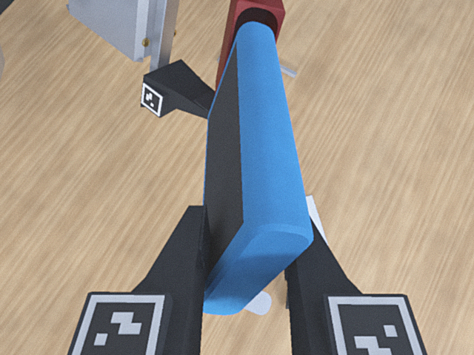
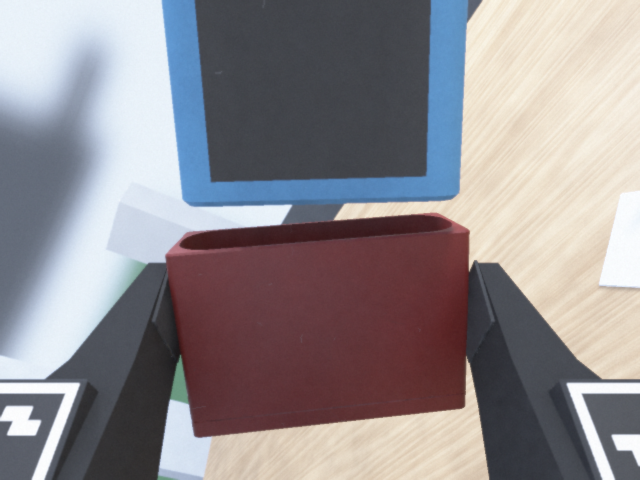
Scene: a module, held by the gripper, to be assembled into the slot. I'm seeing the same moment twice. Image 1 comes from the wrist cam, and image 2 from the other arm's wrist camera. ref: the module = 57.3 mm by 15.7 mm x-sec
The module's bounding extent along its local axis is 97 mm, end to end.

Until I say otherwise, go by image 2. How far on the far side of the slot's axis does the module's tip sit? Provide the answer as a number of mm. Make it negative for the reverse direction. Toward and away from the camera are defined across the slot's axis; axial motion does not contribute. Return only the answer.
-3.4

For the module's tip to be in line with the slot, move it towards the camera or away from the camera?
Away
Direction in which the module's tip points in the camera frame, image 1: [-0.02, -0.76, 0.64]

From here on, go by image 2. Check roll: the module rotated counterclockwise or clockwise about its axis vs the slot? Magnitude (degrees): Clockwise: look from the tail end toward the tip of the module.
Clockwise, 7°

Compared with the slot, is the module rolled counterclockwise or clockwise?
Clockwise
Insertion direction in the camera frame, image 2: [0.06, 0.97, 0.25]
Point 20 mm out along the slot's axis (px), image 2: (311, 139)
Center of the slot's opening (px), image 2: (317, 230)

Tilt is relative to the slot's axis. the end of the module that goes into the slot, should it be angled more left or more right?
right
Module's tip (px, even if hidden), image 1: (237, 81)

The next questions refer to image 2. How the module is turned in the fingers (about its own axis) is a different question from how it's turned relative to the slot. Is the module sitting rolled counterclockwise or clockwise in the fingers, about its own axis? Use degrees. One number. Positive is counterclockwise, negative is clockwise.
-21
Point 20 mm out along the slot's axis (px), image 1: (245, 96)
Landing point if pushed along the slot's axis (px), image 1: (237, 73)
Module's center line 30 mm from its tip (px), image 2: (315, 48)
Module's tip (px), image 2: (320, 199)
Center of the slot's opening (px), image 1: (244, 73)

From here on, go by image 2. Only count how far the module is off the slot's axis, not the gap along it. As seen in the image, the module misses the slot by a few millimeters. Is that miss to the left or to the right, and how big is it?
To the right, 1.0 mm

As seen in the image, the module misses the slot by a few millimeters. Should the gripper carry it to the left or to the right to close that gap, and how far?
To the left, 1.0 mm
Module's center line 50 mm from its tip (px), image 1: (240, 159)
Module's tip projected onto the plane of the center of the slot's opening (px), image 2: (322, 233)

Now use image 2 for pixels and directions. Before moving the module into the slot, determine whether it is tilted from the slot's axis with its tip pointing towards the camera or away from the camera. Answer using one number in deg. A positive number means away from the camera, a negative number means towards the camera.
-1

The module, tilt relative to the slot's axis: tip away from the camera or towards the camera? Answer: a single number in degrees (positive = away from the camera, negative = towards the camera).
-1

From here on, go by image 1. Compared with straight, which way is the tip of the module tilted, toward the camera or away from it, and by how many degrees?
Toward the camera, 2°

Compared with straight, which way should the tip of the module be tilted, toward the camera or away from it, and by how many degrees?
Away from the camera, 2°
